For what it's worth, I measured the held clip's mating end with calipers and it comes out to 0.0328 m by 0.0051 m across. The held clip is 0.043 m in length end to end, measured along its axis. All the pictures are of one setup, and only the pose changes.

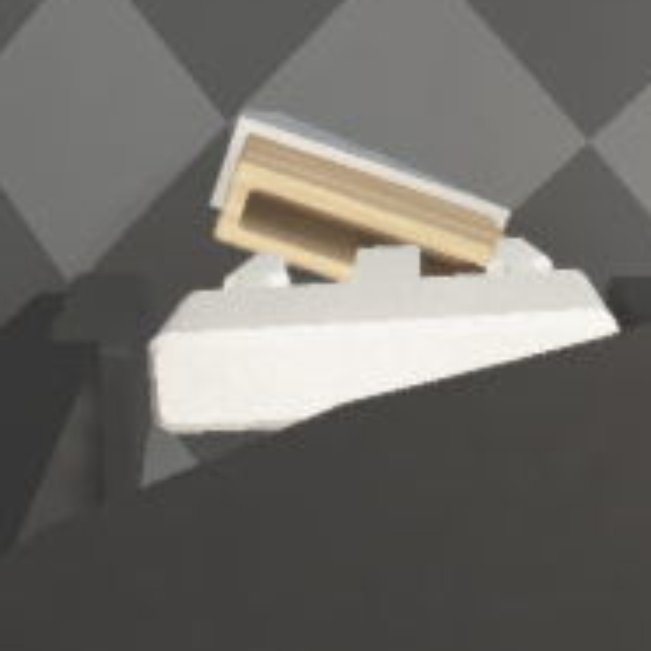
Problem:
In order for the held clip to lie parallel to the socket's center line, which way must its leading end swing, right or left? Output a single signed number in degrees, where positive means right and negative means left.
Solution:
-5
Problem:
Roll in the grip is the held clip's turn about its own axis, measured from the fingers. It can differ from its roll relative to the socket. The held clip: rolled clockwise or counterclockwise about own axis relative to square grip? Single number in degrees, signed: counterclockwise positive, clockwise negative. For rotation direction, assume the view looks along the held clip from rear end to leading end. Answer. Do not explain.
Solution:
+5
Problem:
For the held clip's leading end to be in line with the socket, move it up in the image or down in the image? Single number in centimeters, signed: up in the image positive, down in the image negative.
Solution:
-0.27
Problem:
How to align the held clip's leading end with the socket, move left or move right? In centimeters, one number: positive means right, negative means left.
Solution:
-0.10
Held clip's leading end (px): (390, 269)
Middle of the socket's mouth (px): (370, 250)
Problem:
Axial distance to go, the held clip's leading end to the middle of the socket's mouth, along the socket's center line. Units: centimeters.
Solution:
Hard to tell from nearly end-on: about 1.00 to 2.70 cm. A look from the side would settle it.

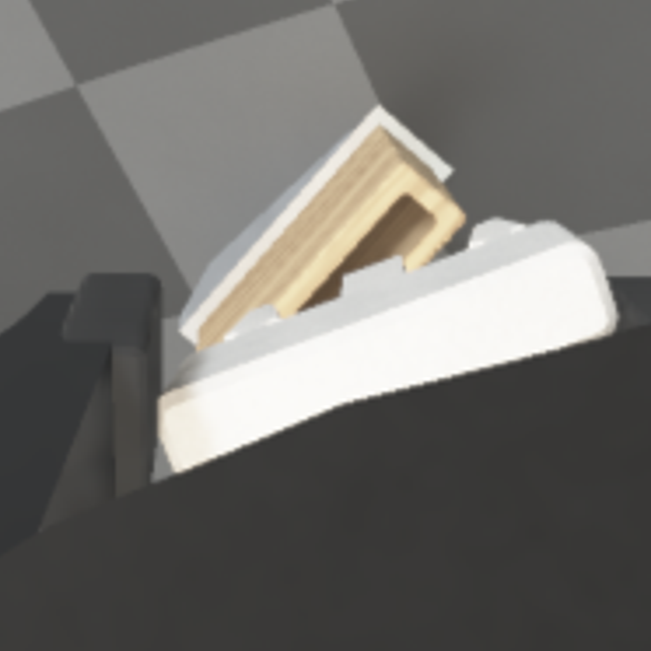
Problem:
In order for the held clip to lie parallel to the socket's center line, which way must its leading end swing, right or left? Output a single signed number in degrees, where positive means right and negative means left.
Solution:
-3
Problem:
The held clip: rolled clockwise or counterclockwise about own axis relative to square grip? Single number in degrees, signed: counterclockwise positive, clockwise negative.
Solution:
+22
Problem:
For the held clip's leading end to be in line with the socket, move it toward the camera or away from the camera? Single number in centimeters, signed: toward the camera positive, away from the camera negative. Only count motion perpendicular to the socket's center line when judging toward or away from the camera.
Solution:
-0.40
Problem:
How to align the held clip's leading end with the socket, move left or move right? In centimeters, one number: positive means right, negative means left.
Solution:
-0.65
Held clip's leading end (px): (380, 286)
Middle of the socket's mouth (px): (326, 311)
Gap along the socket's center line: 0.91 cm
